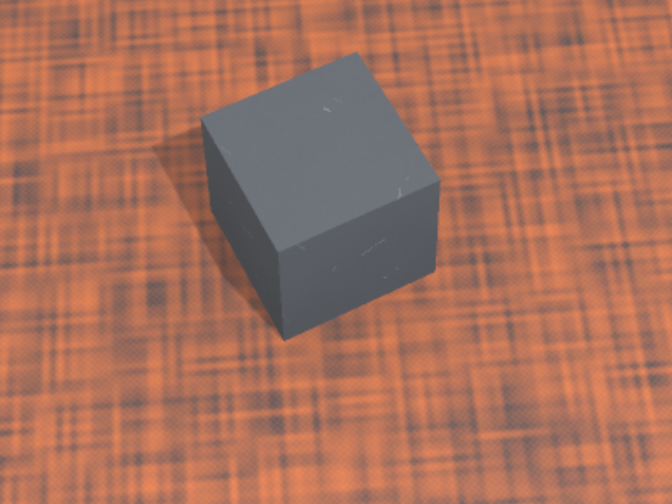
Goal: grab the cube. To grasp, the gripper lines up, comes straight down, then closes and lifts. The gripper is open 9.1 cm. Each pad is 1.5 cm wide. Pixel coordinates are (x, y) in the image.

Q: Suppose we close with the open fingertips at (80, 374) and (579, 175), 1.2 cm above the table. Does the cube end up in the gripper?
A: Yes.
